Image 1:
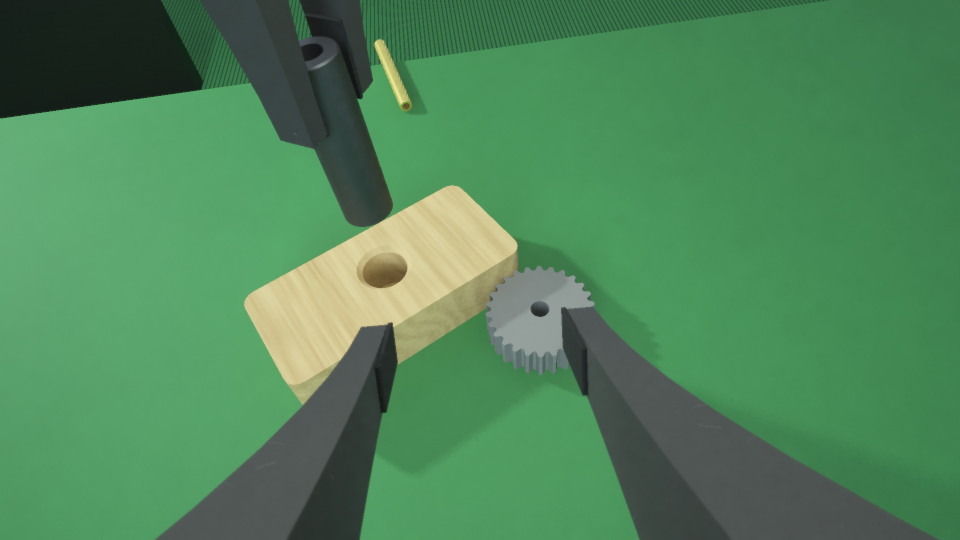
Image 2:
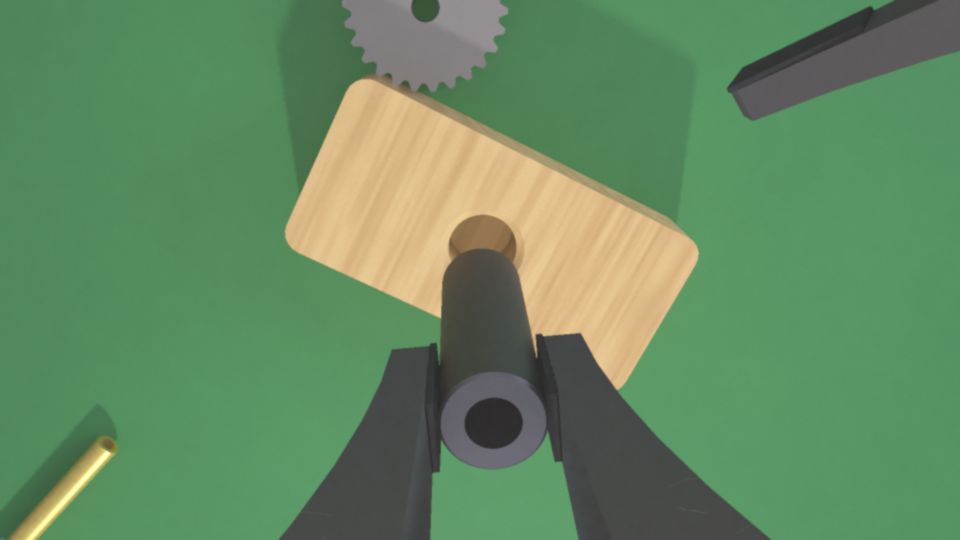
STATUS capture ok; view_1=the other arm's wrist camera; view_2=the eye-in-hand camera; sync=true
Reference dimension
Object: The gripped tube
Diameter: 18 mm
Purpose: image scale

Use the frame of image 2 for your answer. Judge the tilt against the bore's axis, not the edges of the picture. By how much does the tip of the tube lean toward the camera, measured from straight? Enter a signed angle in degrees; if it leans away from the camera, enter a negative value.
3°

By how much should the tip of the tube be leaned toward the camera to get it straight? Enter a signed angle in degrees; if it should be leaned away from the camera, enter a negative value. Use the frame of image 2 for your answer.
-3°

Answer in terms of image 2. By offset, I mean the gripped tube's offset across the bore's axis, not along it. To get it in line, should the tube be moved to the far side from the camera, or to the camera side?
To the far side from the camera, 0.7 mm.

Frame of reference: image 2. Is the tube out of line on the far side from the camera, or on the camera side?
On the camera side, 0.7 mm.

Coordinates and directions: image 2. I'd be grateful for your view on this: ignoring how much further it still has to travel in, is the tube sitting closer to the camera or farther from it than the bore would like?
closer

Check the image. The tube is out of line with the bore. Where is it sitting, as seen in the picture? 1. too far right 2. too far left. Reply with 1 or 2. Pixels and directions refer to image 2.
2

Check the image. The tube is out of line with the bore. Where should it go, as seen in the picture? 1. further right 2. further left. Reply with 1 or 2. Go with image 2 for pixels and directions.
1

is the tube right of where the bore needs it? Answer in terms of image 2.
no
